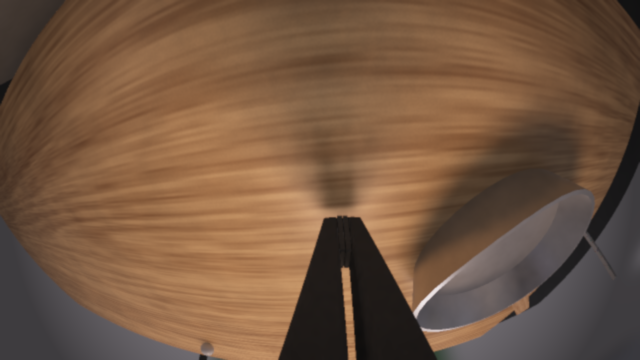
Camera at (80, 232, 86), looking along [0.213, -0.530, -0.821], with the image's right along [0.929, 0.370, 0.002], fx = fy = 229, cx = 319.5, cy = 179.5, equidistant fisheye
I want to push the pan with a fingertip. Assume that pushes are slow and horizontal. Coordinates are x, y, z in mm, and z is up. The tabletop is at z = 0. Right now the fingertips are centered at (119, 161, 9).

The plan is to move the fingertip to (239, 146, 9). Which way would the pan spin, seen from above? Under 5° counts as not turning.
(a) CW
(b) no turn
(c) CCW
c

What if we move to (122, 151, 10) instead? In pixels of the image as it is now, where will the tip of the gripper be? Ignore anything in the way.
(338, 240)

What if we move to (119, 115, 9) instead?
(308, 272)
